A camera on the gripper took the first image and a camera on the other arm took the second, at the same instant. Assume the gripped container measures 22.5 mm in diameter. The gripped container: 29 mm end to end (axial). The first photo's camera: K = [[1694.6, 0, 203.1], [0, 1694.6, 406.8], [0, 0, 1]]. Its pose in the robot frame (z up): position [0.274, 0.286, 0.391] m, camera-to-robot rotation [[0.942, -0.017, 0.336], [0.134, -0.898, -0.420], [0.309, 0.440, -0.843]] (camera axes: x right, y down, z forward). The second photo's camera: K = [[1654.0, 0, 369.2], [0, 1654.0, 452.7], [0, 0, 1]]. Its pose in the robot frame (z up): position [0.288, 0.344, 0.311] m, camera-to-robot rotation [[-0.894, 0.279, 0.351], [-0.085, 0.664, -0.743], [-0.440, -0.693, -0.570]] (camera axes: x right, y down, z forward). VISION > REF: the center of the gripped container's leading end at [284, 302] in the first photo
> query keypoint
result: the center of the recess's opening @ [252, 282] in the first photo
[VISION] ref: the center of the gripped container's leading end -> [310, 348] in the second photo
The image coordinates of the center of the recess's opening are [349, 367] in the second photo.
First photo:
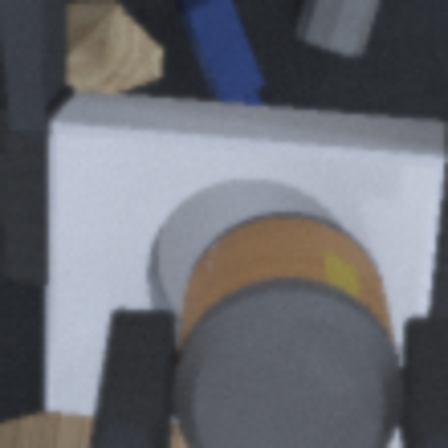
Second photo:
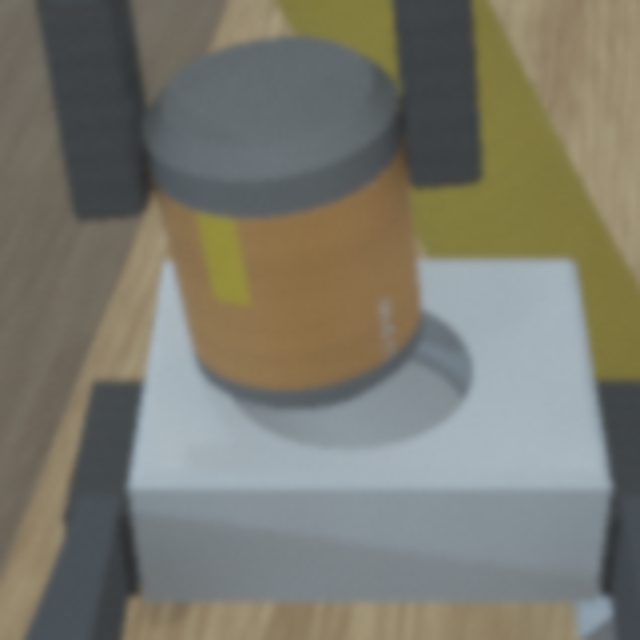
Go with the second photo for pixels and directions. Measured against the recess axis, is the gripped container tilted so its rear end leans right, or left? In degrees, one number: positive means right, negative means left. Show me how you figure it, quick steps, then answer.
Leading end at [310, 348]
20 mm back along its center line: [280, 173]
If it were straight, that would be at [305, 172]
The difference has a component of 24.7 px left
At about 11.2 px/mm, that's 24.7 / 11.2 = 2.2 mm
Its rear end leans asin(2.2 / 20) = 6° that way, so its leading end points right
Answer: -6
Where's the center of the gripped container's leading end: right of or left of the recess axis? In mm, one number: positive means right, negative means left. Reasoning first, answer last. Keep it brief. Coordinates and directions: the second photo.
Leading end at [310, 348], recess at [349, 367]
Gap along the axis ≈ 1.1 mm
Pushed straight in, it lands at [311, 357]
Its miss has a component of 38.3 px left
Scale that way ≈ 10.26 px/mm
Offset = 38.3 / 10.26 = 3.7 mm
Answer: -3.7
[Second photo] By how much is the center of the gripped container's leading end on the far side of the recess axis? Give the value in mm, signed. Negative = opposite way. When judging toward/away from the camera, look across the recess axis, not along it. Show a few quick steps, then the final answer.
The second photo: leading end at [310, 348], recess at [349, 367]
The first photo: leading end at [284, 302], recess at [252, 282]
Let g be the gap along the axis, d the offset away from the second photo's camera, and s the offset to the right in the second photo
s ≈ -3.7 mm
In the second photo it looks 1.9 mm out along the axis: 0.78 g + 0.63 d + 0.01 s = 1.9
In the first photo it looks 1.0 mm out along the axis: 0.35 g + 0.9 d + 0.25 s = 1.0
Solving: g = 1.1 mm, d = 1.7 mm
Answer: +1.7
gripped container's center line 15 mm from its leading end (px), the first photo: [286, 353]
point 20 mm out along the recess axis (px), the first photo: [230, 348]
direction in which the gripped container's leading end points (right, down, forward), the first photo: [0.03, -0.41, 0.91]
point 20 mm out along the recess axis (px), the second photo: [347, 192]
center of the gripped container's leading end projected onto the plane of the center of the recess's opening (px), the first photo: [285, 299]
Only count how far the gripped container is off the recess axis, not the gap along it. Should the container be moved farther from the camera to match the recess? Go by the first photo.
No
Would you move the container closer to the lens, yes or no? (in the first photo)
Yes
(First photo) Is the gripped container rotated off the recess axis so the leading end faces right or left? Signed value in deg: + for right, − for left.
-6
